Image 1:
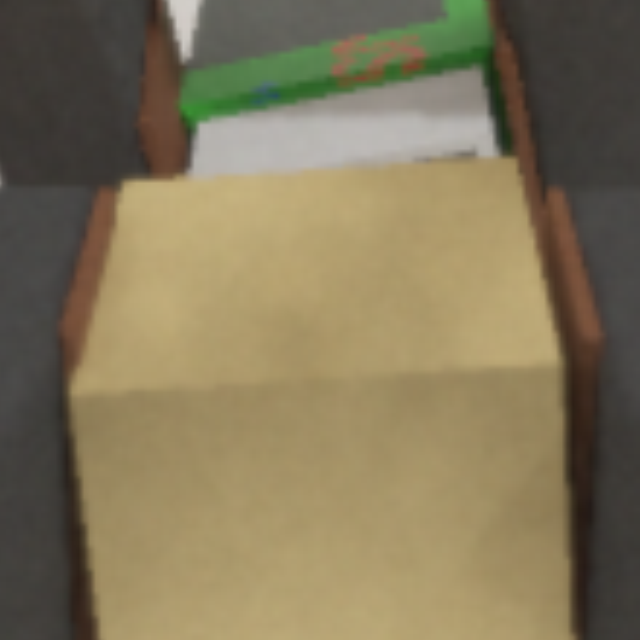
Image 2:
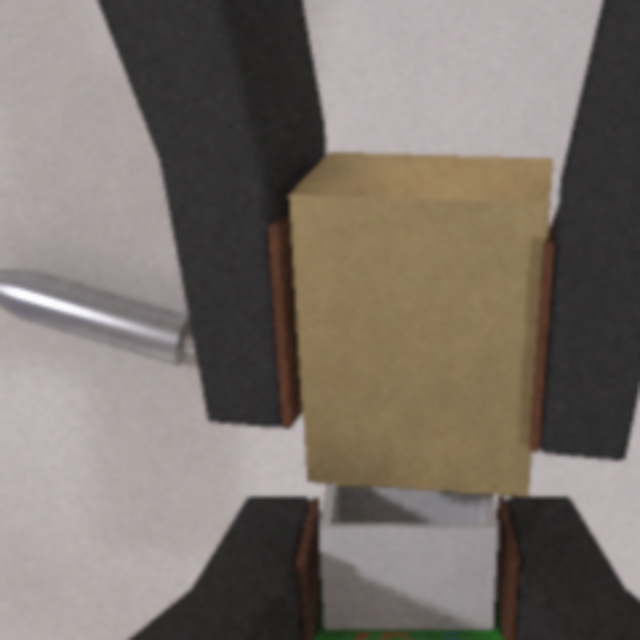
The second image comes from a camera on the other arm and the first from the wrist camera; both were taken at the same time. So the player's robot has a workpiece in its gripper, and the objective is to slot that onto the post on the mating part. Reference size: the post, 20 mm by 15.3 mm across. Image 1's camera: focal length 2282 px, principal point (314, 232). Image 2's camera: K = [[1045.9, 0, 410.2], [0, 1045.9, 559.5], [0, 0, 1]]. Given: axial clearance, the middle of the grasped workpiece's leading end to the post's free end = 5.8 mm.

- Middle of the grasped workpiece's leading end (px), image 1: (330, 311)
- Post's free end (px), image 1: (362, 270)
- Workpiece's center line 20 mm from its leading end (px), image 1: (329, 457)
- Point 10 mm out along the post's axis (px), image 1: (364, 332)
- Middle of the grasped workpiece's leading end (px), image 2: (427, 451)
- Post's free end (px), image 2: (408, 495)
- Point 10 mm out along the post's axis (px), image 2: (408, 418)
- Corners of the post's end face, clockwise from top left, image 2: (328, 465), (489, 465), (497, 528), (319, 528)
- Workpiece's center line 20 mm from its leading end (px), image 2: (429, 279)
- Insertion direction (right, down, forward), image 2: [0.00, 0.84, 0.54]
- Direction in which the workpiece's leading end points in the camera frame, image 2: [0.00, 0.84, 0.54]
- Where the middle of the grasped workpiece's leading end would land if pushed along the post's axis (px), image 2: (426, 495)
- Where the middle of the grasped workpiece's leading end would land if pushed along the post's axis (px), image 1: (330, 276)
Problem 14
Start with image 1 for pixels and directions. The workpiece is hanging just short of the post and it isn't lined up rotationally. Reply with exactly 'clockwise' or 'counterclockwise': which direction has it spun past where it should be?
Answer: clockwise
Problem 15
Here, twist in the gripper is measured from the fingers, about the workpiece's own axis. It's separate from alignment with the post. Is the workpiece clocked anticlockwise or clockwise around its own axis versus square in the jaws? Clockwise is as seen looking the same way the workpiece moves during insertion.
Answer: Anticlockwise
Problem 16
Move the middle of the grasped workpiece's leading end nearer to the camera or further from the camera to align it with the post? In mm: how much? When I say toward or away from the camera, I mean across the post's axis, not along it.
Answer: 0.4 mm nearer
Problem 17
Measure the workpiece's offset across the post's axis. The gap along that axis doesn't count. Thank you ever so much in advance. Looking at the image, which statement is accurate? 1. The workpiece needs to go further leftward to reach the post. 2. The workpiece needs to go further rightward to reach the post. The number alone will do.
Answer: 2
